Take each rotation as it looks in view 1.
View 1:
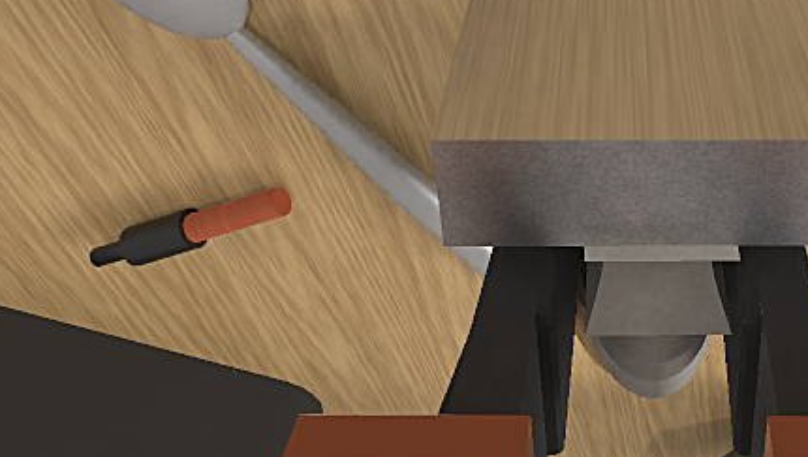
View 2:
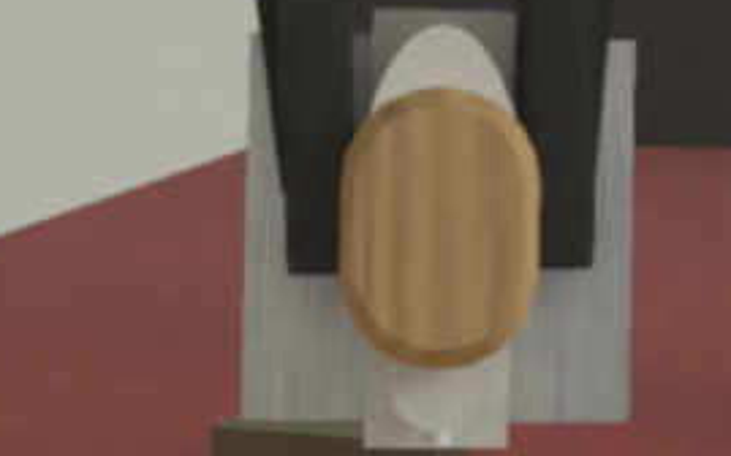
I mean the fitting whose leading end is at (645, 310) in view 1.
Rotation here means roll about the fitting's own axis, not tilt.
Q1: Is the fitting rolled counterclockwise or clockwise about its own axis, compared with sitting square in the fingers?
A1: counterclockwise
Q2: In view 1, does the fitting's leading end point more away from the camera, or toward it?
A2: away
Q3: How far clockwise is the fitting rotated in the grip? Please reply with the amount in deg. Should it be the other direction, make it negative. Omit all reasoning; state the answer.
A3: -2
